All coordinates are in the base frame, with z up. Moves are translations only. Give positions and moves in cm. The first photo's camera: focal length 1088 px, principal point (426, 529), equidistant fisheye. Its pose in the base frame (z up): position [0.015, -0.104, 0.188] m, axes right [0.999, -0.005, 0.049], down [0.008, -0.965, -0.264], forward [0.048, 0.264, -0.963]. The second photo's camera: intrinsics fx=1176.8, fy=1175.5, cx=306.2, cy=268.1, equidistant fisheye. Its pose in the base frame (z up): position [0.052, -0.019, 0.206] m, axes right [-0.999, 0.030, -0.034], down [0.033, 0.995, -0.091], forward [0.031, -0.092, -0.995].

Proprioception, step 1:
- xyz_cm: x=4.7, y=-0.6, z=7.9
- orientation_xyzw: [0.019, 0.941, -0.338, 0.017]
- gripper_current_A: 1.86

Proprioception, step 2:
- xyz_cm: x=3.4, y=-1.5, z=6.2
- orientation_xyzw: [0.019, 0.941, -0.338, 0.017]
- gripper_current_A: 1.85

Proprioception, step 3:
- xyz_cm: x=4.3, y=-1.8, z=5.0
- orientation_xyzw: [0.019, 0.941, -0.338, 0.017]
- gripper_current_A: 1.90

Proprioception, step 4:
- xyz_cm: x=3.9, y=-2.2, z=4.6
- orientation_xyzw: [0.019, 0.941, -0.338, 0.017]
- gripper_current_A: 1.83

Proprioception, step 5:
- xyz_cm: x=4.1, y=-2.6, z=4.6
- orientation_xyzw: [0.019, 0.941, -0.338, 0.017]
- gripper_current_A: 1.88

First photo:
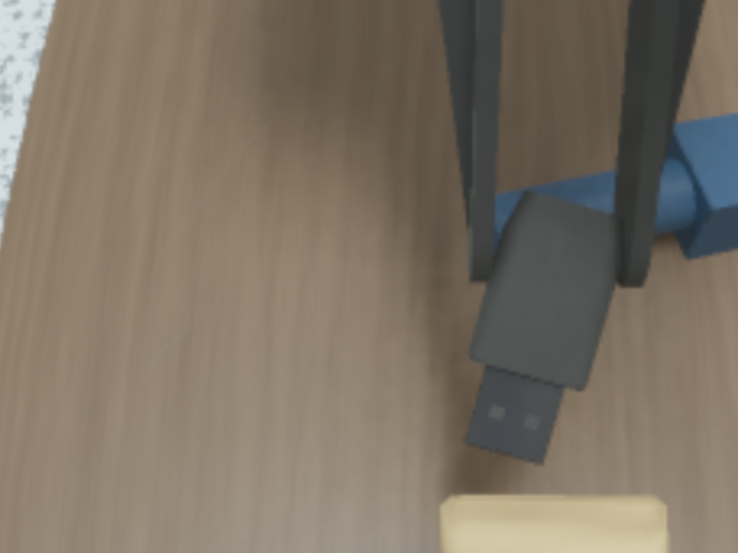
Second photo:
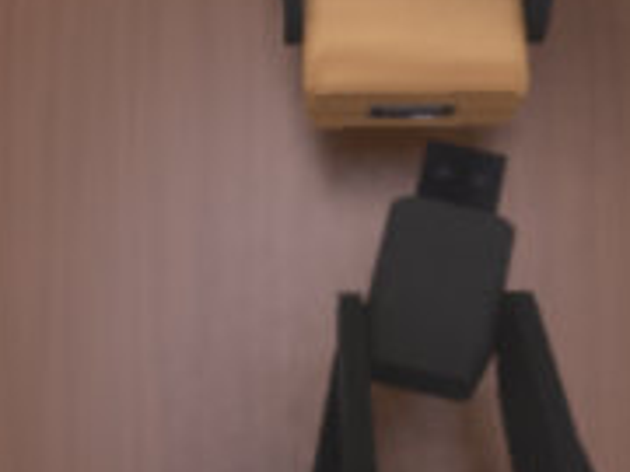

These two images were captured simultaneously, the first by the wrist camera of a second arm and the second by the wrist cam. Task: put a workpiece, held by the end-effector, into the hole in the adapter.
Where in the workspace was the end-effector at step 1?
x=4.7, y=-0.6, z=7.9

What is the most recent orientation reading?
[0.019, 0.941, -0.338, 0.017]

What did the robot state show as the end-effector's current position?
x=4.1, y=-2.6, z=4.6
